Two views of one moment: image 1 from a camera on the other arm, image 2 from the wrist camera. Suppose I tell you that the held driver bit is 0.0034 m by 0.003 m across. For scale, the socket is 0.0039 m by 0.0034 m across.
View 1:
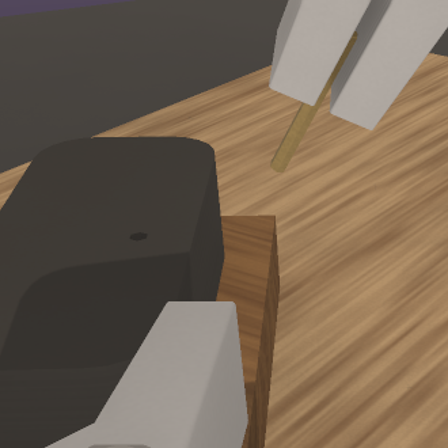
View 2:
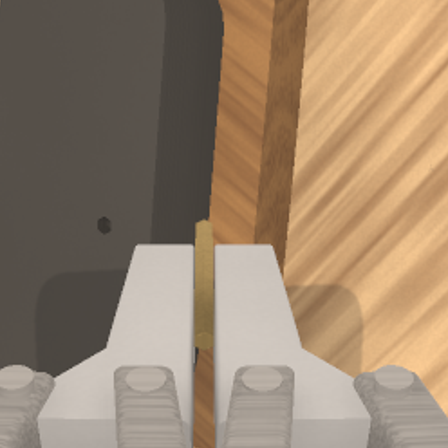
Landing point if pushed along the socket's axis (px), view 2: [231, 217]
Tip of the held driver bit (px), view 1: [277, 167]
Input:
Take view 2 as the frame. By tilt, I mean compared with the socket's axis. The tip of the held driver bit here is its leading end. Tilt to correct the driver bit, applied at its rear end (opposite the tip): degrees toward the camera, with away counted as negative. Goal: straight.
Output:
-18°
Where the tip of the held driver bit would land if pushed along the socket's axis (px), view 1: [280, 221]
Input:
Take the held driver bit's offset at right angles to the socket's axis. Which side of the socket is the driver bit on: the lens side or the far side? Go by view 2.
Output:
the lens side
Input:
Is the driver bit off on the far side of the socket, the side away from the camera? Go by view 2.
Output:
No
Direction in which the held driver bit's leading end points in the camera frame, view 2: [0.00, -0.50, 0.86]
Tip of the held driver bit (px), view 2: [204, 227]
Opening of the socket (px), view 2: [104, 225]
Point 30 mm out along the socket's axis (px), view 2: [15, 251]
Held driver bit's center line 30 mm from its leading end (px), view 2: [204, 321]
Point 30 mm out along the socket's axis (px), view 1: [117, 93]
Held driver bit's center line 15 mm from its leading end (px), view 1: [306, 113]
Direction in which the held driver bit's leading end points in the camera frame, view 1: [-0.47, 0.59, 0.65]
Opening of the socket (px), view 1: [138, 236]
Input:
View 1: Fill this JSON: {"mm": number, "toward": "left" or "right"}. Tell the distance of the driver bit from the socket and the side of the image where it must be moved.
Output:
{"mm": 28.9, "toward": "left"}
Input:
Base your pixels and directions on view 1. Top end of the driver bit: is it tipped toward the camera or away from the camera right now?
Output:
toward
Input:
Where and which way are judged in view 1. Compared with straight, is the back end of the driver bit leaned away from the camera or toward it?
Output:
Toward the camera
